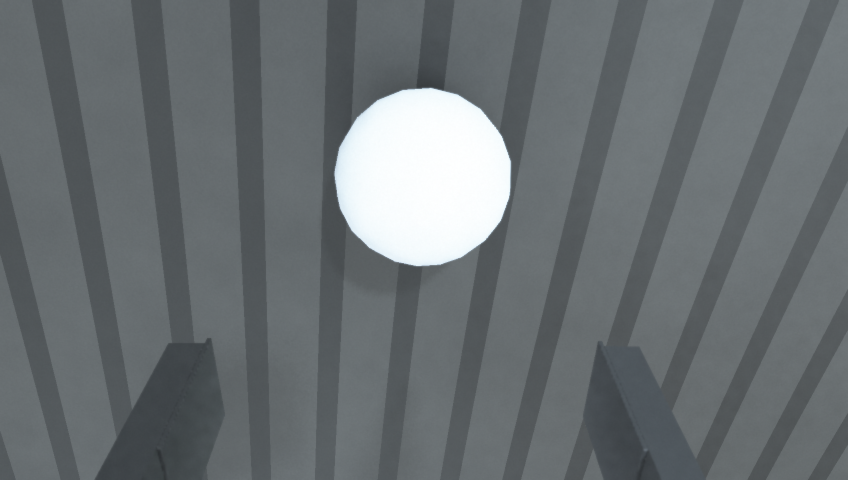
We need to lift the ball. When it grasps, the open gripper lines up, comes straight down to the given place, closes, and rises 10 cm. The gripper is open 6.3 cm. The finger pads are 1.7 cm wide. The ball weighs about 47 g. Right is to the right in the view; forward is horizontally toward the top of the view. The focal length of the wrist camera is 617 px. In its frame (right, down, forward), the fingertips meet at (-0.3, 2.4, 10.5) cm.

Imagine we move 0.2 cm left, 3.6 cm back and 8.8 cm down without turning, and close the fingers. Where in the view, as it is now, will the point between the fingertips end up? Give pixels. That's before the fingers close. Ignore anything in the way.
(402, 275)

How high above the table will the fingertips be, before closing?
3.2 cm

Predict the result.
A finger catches its edge, and pushes it aside.

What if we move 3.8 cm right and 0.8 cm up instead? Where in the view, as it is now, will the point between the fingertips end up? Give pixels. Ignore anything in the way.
(647, 410)

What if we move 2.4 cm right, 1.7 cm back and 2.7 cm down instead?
(514, 355)

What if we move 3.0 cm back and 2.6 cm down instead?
(408, 398)
